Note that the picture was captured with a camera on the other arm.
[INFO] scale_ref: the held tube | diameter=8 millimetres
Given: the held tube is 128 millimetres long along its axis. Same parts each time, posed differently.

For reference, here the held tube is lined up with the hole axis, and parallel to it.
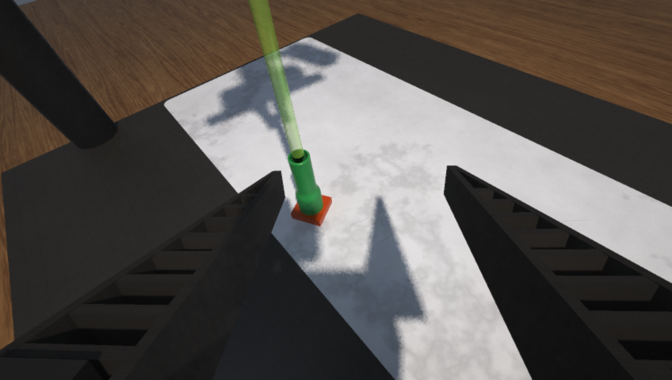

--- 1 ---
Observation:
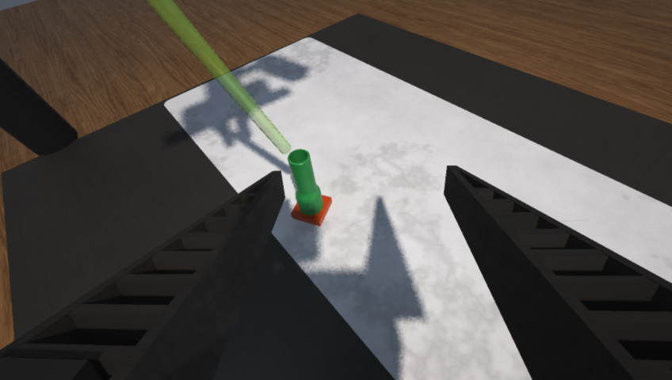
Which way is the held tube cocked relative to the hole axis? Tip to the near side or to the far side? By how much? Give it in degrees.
6° to the far side
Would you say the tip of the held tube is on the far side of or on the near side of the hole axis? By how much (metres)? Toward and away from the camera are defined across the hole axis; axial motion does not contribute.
0.0064 m to the far side
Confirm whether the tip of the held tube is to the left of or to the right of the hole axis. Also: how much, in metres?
0.0066 m left
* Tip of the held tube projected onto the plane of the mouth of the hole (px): [287, 152]
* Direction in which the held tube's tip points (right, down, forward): [0.33, 0.44, 0.83]
